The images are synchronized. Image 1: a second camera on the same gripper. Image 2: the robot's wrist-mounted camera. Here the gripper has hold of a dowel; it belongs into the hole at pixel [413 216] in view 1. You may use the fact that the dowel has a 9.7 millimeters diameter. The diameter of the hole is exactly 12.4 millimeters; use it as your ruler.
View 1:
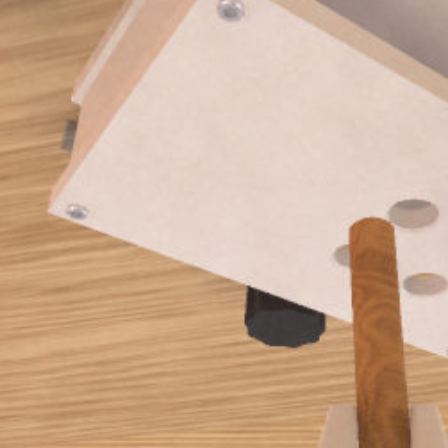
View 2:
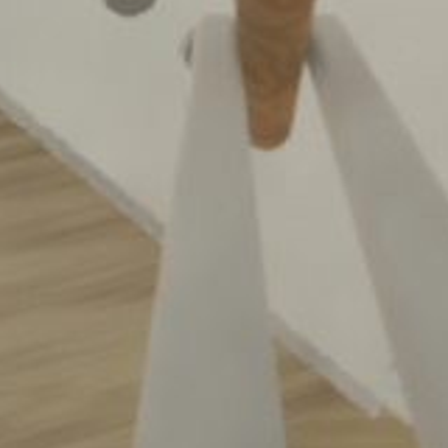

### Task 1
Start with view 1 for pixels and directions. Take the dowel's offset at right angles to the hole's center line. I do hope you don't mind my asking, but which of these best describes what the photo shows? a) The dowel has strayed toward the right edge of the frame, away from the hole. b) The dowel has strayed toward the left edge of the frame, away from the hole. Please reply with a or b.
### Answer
b
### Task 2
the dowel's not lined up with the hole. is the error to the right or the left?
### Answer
to the left
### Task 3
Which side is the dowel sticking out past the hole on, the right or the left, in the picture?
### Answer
left
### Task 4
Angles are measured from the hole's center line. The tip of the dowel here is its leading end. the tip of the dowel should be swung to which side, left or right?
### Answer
right
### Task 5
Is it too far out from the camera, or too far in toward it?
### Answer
Too far in toward the camera, 21.6 mm.
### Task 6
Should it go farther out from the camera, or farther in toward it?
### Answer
Farther out from the camera, 21.6 mm.
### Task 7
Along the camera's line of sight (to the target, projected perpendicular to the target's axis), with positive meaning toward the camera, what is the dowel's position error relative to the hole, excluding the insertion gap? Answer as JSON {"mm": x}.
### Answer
{"mm": 21.6}
